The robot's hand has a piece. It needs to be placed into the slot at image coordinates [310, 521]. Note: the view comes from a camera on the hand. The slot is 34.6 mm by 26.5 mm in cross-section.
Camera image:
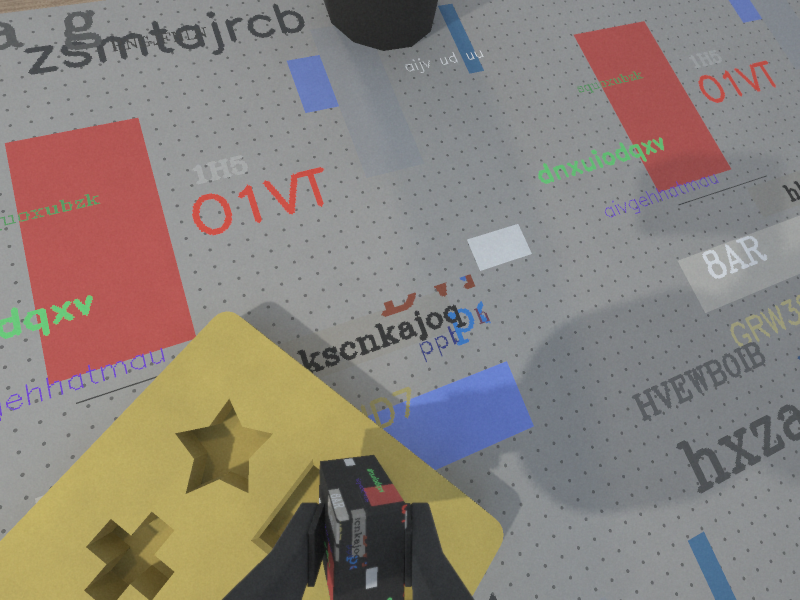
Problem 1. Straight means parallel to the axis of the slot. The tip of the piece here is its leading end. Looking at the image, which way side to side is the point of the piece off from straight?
Left
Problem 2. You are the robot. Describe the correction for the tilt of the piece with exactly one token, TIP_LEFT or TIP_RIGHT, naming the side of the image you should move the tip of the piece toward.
TIP_RIGHT
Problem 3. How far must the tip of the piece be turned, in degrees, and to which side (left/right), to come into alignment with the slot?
12 degrees, right
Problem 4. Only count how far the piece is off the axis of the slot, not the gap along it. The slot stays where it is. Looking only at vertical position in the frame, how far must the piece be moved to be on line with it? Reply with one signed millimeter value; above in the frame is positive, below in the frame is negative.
-14 mm
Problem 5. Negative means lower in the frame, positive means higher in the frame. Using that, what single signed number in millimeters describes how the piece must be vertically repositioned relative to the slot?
-14 mm
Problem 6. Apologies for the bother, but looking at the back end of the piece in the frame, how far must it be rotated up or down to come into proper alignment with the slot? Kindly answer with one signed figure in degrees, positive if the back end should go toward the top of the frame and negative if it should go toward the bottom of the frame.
+14°
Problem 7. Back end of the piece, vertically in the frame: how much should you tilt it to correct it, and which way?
14°, up
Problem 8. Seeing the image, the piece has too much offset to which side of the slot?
The right
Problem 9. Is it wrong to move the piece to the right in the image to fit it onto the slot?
Yes
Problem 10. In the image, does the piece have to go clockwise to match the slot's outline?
Yes.
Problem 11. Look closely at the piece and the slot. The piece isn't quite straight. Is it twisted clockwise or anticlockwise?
anticlockwise
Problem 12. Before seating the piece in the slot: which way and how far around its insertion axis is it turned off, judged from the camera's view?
counterclockwise 39°
